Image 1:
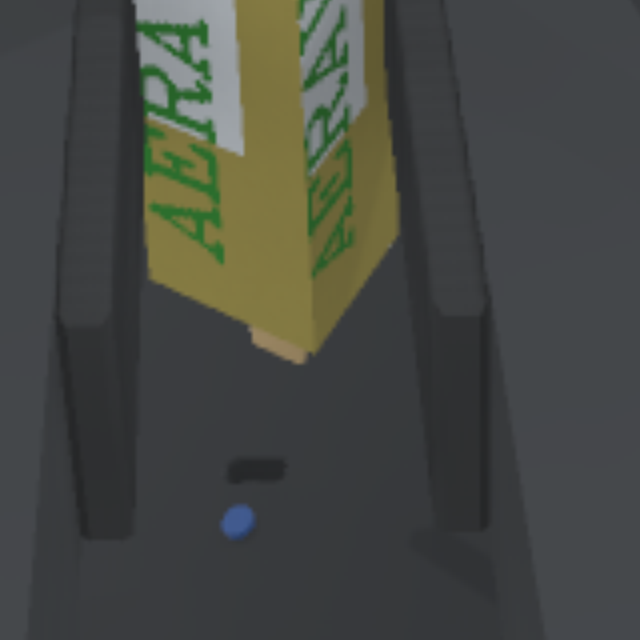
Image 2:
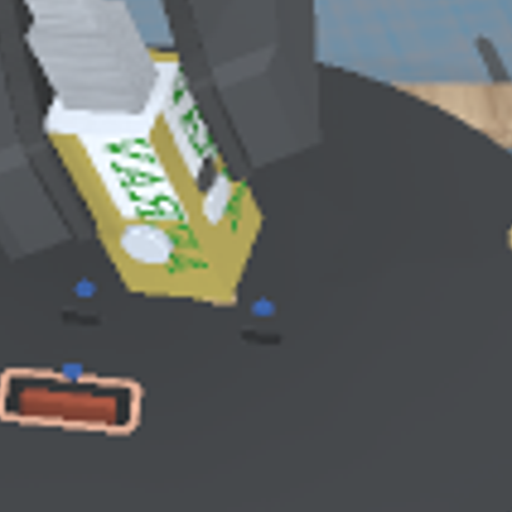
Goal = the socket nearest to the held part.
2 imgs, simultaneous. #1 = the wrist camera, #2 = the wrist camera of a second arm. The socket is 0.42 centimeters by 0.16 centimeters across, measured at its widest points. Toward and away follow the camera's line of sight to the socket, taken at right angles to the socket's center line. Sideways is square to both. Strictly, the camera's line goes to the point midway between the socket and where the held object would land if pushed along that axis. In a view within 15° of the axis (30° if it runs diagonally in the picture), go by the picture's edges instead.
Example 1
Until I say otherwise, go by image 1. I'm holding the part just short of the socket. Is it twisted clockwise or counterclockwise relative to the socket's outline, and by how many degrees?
Clockwise, 15 degrees.
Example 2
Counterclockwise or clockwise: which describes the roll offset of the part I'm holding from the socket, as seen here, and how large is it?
Clockwise, 15°.
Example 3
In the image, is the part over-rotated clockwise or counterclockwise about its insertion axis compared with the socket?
clockwise
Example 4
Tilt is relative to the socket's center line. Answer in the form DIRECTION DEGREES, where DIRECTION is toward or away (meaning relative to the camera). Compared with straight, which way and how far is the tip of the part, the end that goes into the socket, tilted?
away 11
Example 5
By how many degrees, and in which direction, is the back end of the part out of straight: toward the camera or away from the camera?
11°, toward the camera
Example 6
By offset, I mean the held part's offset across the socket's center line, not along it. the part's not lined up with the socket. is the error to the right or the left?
to the right
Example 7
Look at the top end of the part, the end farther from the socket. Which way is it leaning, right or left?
Right
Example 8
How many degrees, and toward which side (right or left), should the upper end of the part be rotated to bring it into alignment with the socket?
19° to the left
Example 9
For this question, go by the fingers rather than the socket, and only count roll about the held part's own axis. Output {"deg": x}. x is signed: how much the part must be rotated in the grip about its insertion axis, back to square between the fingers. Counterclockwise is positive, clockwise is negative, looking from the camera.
{"deg": 32}
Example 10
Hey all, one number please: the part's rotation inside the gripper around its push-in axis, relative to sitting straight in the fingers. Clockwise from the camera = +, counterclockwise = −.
32°
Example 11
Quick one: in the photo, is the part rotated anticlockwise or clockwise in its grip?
It's rotated clockwise in its grip.
